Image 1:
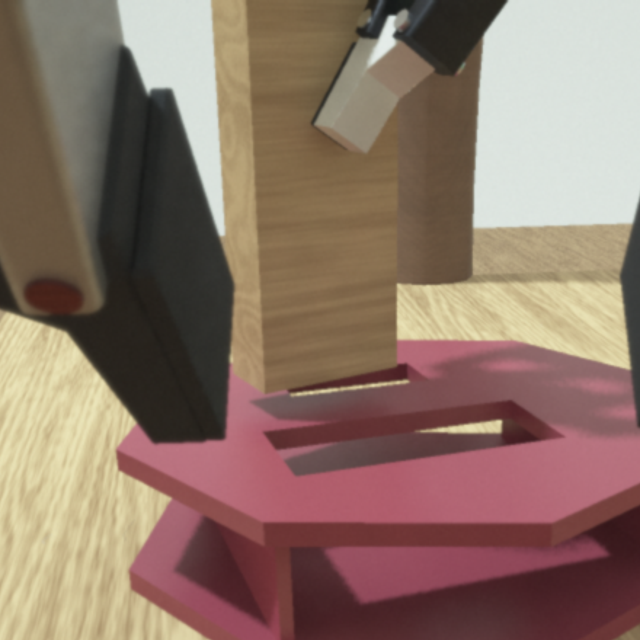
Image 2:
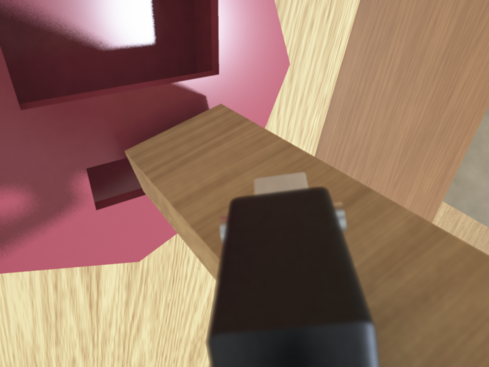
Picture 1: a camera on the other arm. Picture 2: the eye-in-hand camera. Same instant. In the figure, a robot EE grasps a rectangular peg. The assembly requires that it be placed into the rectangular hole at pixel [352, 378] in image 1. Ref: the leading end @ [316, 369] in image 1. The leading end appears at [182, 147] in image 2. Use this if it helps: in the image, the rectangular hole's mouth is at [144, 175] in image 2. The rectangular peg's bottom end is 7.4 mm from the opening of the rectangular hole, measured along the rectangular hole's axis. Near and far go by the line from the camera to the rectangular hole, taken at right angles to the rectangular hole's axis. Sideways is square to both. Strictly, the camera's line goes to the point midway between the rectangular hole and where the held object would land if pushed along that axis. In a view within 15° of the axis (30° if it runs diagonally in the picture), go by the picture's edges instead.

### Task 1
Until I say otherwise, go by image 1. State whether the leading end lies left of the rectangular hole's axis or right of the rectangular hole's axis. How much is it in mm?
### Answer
left, 9.6 mm

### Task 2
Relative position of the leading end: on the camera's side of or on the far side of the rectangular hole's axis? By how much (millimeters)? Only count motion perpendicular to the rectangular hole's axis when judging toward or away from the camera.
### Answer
camera's side, 15.2 mm

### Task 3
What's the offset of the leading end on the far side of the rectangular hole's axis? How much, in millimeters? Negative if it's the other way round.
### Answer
-15.2

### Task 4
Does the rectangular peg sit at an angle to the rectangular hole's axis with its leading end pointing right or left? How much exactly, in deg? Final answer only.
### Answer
left, 0.7°

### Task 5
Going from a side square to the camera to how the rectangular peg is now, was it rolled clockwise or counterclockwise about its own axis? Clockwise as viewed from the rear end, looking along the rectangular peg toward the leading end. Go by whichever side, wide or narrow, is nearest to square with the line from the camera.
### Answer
counterclockwise

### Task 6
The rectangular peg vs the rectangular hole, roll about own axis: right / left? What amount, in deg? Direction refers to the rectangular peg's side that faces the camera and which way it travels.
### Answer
right, 13.3°

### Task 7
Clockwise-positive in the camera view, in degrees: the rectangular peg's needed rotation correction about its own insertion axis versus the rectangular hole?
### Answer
13.3°
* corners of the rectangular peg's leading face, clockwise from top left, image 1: [233, 373], [362, 348], [397, 366], [265, 394]
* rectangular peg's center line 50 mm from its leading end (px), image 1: [311, 179]
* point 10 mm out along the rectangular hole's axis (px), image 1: [351, 344]
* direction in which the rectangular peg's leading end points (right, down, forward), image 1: [-0.03, 0.92, 0.39]
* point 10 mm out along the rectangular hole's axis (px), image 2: [154, 187]
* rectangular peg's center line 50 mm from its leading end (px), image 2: [261, 213]
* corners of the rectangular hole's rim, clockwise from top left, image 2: [86, 168], [189, 141], [191, 180], [96, 210]
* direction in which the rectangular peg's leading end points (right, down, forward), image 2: [-0.55, -0.43, 0.71]
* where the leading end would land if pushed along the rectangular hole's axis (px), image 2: [174, 139]
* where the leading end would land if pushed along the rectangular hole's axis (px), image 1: [317, 396]

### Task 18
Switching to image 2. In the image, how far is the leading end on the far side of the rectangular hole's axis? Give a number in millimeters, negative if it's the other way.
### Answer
-3.5

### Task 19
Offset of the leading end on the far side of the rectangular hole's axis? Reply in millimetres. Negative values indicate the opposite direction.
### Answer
-3.5
